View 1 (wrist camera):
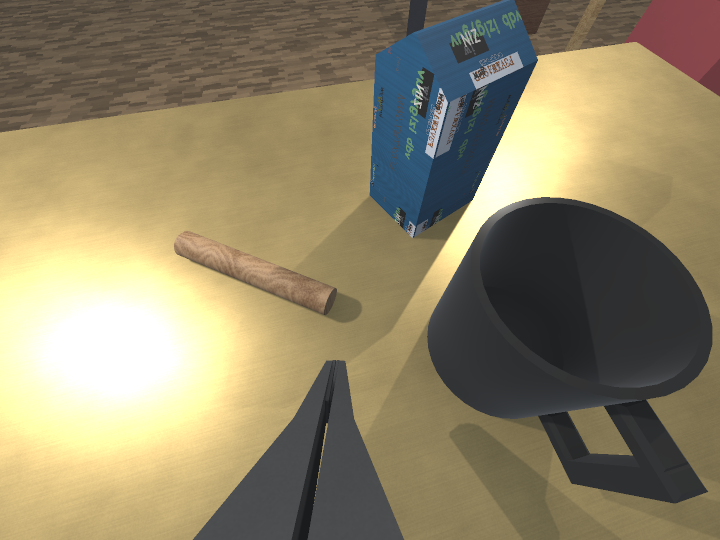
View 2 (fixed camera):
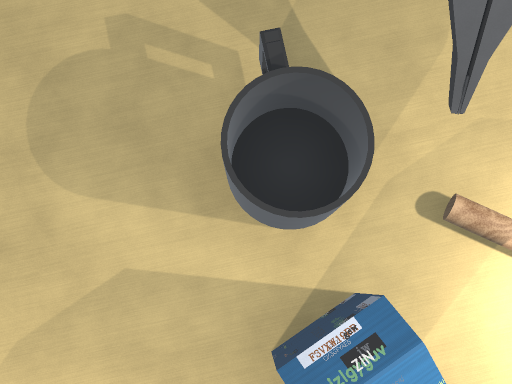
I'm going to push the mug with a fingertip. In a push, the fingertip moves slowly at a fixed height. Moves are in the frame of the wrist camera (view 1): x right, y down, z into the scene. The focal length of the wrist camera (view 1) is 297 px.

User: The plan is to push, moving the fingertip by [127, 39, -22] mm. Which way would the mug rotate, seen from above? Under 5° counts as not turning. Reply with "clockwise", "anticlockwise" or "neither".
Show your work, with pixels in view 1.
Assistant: The push goes from [336, 369] to [710, 506].
In view 1, it goes mostly right.
The center of mass is at [527, 335]. Projected to the push's height, it's at [550, 320].
The push's line passes below the center of mass.
Pushing right, below the center of mass, turns it counterclockwise.
Answer: anticlockwise

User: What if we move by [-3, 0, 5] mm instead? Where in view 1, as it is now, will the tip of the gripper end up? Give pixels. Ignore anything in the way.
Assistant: [331, 365]
